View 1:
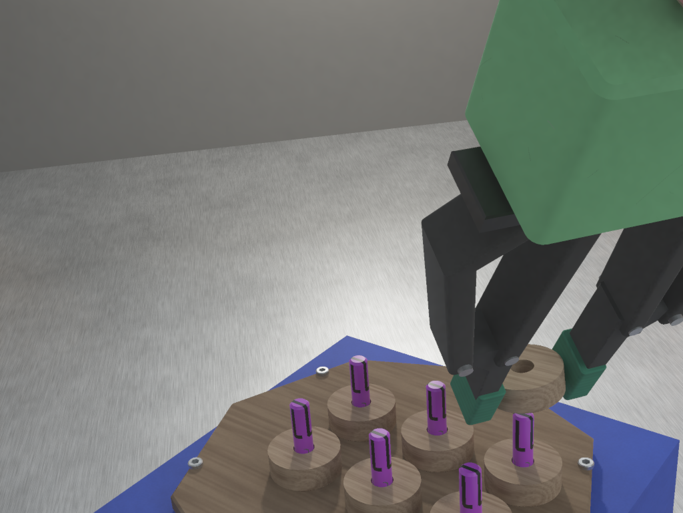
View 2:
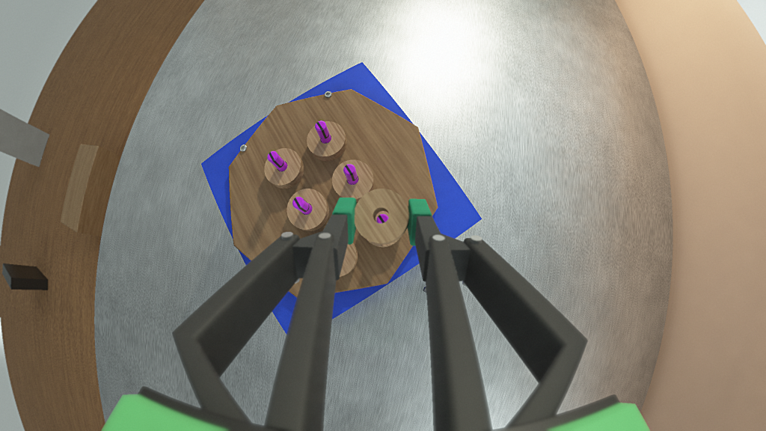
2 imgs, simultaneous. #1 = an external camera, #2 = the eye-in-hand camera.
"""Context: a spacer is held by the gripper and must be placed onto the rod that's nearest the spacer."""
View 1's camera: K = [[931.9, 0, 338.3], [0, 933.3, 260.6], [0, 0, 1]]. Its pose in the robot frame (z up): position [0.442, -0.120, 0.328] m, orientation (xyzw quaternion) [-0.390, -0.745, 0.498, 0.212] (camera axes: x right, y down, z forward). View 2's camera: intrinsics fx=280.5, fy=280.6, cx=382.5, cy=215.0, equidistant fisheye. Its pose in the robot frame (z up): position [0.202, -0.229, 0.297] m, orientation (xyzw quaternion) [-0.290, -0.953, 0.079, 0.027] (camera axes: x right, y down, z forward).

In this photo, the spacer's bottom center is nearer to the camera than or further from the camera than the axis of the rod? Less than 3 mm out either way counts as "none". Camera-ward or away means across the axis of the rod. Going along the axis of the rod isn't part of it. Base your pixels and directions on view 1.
none

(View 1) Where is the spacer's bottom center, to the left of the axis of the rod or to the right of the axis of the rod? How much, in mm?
Right, 0.4 mm

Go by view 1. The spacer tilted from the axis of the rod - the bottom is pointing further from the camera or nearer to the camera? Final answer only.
Further

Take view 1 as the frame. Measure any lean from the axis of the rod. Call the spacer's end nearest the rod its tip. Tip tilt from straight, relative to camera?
3° away from the camera.
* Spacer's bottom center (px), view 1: x=524, y=389
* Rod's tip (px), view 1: x=523, y=413
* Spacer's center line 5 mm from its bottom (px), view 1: x=523, y=378
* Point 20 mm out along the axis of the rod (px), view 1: x=523, y=365
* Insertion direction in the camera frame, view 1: [0.07, 0.91, 0.41]
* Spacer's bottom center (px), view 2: x=383, y=218
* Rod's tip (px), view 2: x=382, y=220
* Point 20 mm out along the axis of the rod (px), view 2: x=383, y=214
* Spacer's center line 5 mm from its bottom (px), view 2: x=382, y=217
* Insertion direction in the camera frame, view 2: [-0.01, 0.17, 0.99]
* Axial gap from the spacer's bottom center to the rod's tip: 10.4 mm
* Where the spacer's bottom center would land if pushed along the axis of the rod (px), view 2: x=382, y=221
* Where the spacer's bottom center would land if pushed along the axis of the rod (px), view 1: x=524, y=414
